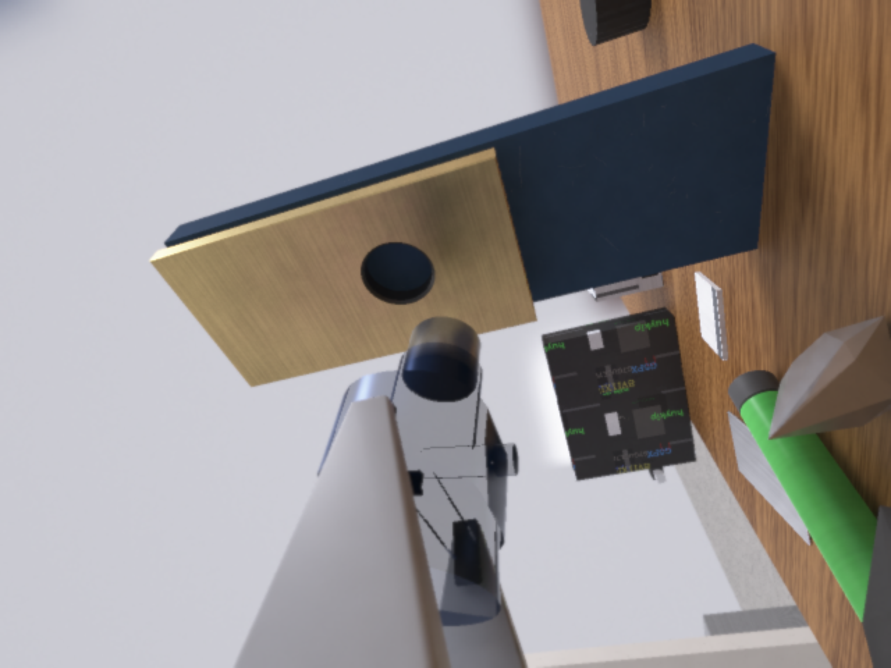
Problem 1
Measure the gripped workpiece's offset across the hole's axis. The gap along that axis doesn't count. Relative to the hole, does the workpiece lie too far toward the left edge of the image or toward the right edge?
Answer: It lies too far toward the right edge.
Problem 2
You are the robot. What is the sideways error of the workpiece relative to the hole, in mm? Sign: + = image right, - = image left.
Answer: +15.5 mm
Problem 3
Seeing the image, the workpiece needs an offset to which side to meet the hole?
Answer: The left
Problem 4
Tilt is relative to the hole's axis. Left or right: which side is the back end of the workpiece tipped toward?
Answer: Left
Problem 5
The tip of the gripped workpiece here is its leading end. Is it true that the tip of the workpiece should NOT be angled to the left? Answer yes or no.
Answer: no
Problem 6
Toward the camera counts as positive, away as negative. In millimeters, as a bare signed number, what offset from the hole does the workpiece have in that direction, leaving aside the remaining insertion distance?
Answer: -4.8
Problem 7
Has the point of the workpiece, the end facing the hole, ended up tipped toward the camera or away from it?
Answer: Toward the camera
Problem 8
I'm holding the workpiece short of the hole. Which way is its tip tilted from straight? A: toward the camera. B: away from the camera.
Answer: A
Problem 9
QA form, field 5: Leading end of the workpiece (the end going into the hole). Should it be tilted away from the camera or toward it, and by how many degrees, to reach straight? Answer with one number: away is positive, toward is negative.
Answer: 7°
